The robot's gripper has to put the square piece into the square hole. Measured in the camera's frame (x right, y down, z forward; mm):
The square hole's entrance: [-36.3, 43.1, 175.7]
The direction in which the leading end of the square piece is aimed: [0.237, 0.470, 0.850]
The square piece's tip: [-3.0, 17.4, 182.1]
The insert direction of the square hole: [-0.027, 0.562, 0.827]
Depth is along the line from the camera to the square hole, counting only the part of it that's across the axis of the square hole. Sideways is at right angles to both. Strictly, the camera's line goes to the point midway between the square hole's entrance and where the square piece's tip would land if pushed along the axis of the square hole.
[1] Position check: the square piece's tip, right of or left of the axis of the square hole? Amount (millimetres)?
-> 37 mm right

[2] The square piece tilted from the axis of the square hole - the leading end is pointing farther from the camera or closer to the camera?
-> Farther

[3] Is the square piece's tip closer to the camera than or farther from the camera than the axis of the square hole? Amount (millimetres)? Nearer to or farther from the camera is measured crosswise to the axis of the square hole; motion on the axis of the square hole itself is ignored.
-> 18 mm farther

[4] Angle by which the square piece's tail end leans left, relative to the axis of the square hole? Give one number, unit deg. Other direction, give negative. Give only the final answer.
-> +16
